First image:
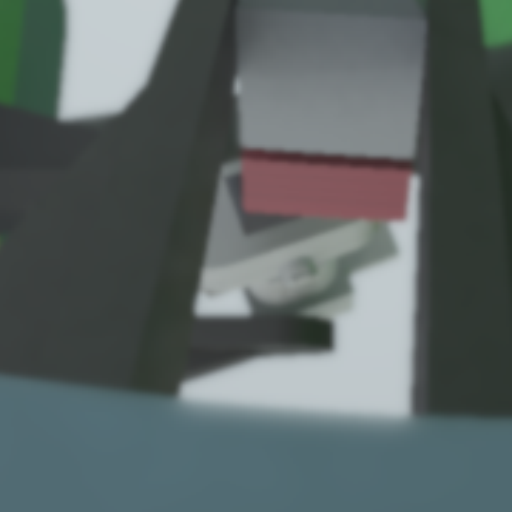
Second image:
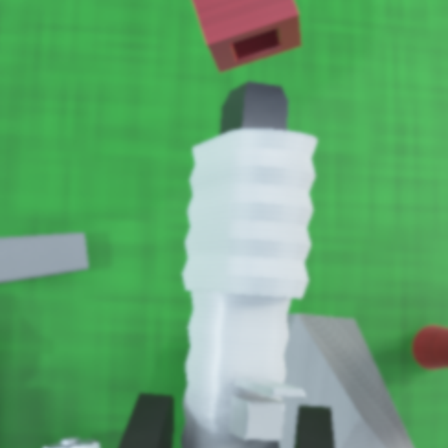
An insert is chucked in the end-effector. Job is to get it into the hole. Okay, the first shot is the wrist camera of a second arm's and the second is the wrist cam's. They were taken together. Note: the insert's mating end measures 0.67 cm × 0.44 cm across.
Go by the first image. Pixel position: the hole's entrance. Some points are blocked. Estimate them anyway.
(330, 165)

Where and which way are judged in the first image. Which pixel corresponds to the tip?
(272, 184)

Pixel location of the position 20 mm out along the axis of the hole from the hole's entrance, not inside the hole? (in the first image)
(325, 299)

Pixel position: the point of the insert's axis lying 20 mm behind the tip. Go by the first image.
(281, 232)

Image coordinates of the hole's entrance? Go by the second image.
(257, 45)

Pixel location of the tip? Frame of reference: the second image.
(255, 88)

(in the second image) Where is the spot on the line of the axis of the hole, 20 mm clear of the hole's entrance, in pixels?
(319, 232)

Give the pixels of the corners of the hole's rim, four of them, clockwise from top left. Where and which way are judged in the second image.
(231, 43), (277, 28), (280, 47), (237, 61)

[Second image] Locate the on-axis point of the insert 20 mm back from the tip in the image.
(240, 297)

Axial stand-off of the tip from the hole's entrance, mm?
5.2 mm

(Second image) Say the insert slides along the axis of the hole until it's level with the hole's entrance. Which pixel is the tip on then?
(238, 38)

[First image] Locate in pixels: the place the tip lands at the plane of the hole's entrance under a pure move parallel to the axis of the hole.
(271, 144)

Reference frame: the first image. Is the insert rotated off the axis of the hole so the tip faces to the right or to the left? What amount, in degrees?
2° left

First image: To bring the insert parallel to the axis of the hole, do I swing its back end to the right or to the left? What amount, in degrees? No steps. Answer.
2° left

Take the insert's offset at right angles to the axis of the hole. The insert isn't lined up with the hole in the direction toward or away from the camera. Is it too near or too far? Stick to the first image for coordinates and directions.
Too far

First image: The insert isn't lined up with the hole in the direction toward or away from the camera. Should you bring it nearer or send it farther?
Nearer

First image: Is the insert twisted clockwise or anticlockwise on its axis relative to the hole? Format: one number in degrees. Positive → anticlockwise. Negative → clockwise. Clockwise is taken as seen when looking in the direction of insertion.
-24

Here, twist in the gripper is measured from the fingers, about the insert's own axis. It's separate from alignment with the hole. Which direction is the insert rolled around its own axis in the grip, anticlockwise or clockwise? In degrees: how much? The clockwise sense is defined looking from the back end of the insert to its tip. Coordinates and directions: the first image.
22° clockwise

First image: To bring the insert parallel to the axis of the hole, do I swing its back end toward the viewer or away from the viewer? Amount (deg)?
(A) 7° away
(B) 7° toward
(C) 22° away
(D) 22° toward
D

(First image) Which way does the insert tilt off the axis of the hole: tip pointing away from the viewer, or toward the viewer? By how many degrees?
22° toward
